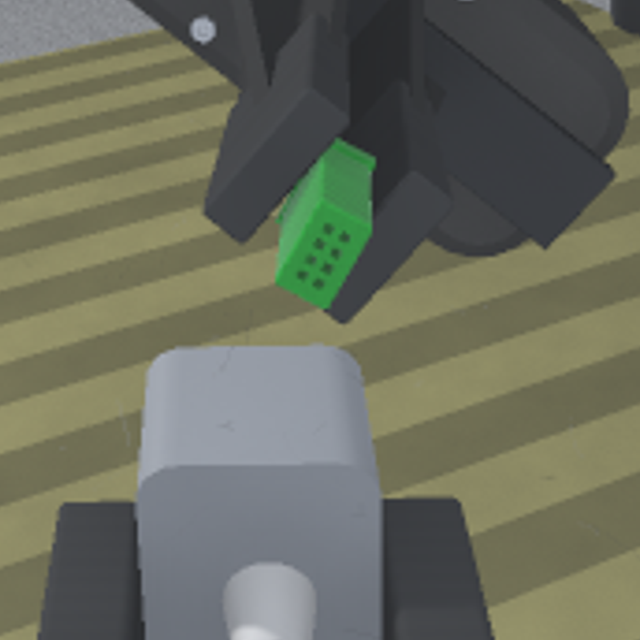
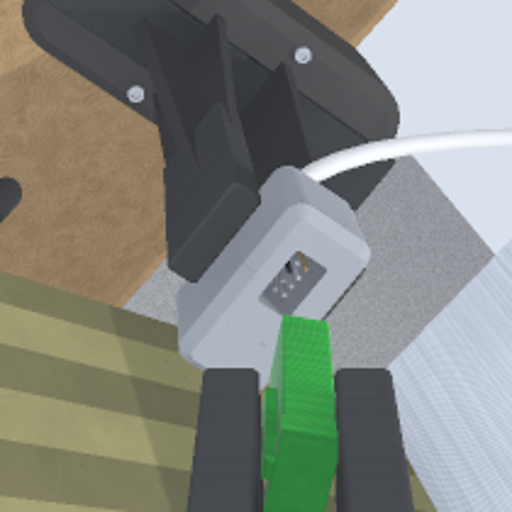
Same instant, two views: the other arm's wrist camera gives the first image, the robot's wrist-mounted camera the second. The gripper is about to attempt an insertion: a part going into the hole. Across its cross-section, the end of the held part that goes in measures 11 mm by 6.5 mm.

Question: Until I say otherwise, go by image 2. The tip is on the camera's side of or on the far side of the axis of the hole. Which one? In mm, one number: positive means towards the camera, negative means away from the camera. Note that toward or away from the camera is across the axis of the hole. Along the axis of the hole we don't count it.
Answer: 8.0
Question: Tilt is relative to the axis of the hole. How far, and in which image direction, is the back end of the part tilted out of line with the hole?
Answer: 10° to the left
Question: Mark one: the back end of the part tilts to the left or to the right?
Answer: left
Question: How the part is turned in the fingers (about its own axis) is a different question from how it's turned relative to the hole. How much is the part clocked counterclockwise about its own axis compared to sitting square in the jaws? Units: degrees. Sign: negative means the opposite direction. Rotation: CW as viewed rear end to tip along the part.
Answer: -12
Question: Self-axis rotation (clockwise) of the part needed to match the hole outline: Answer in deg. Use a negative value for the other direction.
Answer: 29
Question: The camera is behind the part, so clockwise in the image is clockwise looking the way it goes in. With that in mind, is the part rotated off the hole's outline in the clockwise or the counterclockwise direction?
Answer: It's rotated off in the counterclockwise direction.
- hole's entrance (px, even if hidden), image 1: (263, 453)
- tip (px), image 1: (323, 256)
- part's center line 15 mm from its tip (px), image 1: (325, 202)
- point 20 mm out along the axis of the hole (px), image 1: (257, 317)
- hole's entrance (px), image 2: (292, 284)
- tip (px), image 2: (299, 349)
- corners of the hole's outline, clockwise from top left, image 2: (297, 249), (328, 269), (287, 319), (256, 299)
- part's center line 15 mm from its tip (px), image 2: (301, 440)
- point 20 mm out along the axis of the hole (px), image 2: (315, 366)
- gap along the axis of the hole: 25.4 mm
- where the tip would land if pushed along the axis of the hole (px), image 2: (271, 247)
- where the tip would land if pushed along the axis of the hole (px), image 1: (345, 418)
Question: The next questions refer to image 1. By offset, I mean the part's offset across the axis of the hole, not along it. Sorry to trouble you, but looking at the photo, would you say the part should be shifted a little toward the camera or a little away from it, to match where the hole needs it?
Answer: away
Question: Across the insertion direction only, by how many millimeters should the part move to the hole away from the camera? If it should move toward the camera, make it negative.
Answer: +3.1 mm
